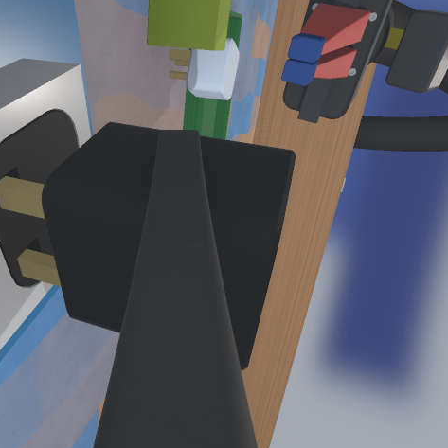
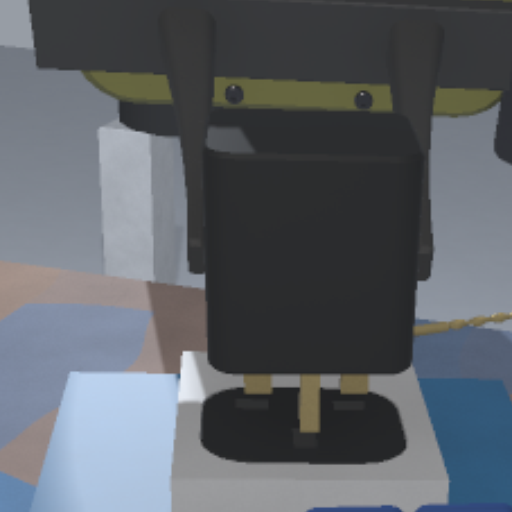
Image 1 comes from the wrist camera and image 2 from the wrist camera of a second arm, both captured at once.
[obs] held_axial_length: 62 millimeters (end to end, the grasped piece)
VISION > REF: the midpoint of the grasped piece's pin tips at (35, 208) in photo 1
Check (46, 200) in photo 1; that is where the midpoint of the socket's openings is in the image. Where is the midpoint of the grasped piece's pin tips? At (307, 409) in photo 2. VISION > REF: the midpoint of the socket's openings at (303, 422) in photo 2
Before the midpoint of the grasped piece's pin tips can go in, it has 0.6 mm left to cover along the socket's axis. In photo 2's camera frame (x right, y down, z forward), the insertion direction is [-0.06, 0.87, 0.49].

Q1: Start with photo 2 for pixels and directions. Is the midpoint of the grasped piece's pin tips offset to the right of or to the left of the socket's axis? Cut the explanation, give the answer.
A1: right
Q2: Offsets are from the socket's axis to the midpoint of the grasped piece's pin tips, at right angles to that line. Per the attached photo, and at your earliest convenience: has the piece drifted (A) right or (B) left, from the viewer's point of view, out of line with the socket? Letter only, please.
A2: A
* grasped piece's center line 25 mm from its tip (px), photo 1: (121, 228)
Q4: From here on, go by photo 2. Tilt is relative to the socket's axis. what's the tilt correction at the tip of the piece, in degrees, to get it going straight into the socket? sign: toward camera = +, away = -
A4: +2°
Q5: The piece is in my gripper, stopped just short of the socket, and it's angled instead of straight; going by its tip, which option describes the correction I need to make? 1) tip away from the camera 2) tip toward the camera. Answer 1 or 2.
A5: 2
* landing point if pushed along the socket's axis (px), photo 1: (33, 207)
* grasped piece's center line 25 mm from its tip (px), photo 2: (309, 304)
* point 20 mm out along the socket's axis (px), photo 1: (110, 215)
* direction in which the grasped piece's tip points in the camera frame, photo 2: [-0.05, 0.85, 0.52]
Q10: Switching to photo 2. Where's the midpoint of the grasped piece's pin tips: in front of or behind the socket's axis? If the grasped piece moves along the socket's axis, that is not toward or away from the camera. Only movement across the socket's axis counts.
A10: behind
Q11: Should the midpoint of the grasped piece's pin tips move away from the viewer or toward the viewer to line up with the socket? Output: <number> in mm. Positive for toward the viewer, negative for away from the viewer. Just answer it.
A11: 5.5
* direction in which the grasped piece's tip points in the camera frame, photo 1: [-0.94, -0.21, 0.26]
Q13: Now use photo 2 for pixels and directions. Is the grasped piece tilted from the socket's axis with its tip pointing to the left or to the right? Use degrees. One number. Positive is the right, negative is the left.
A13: 1
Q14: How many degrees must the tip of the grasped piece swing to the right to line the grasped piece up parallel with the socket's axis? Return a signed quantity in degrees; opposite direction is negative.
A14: -1
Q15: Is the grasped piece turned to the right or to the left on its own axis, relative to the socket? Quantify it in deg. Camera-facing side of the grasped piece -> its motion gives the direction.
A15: 1° left
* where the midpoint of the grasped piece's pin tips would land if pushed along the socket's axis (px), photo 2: (307, 412)
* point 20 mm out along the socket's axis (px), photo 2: (305, 337)
